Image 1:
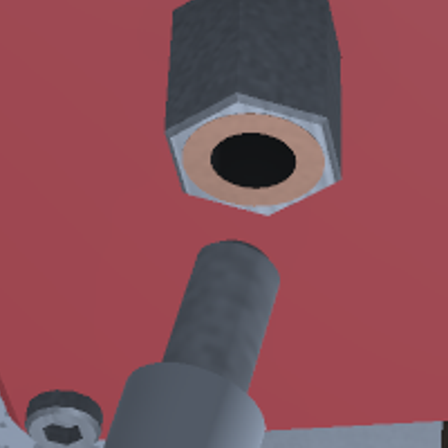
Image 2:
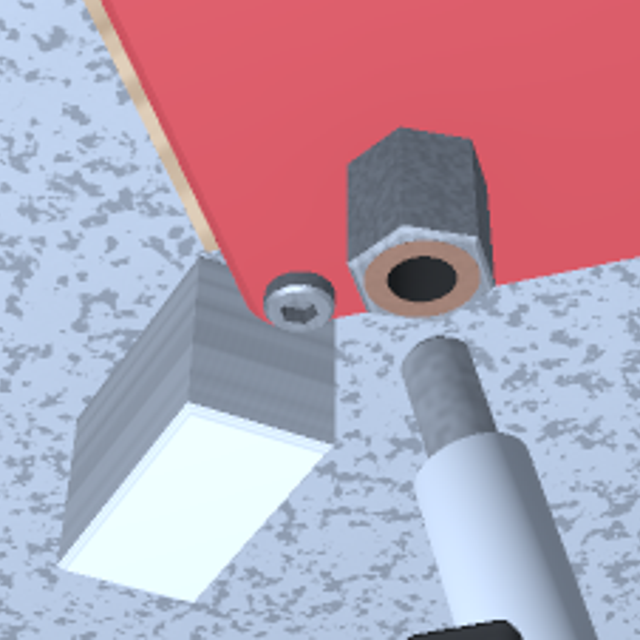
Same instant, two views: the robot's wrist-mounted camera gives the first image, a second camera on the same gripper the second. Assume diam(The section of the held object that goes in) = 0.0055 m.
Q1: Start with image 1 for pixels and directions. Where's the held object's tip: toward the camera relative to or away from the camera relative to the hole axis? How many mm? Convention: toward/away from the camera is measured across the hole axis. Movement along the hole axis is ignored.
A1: 0 mm

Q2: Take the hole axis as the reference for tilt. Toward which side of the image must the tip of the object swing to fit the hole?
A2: Left

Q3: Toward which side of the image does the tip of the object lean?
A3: Right

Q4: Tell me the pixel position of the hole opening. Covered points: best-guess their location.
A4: [253, 160]

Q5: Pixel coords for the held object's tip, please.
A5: [241, 259]

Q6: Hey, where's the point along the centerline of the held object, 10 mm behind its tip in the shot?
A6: [198, 394]

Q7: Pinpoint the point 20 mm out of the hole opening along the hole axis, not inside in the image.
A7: [244, 432]

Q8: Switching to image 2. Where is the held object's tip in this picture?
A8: [432, 353]

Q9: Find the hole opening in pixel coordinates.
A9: [422, 279]

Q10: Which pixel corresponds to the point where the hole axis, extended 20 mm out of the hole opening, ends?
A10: [431, 501]

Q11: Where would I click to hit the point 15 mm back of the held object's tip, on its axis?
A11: [488, 519]

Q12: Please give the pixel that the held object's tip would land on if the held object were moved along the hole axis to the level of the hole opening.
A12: [428, 275]

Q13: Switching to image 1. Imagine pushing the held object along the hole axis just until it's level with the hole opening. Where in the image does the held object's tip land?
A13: [244, 164]
